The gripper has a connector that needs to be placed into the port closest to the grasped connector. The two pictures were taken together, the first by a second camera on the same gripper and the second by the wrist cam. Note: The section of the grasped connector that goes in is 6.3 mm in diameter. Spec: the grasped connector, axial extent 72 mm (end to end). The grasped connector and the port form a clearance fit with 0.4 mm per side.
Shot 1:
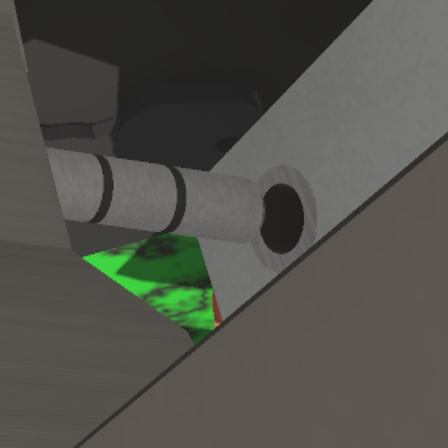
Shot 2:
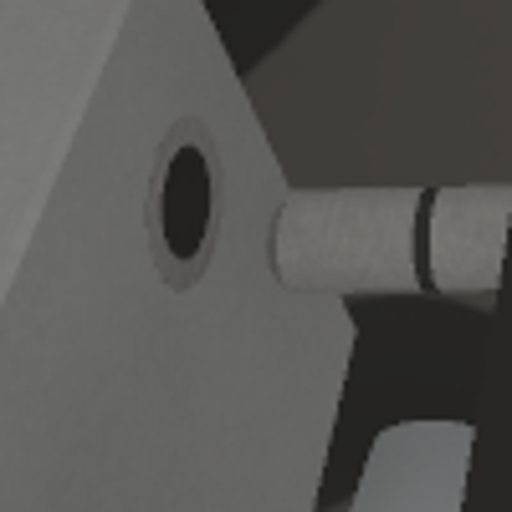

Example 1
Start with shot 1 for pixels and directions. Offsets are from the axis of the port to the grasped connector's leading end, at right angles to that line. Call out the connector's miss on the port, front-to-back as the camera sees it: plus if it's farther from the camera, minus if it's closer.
-2.7 mm
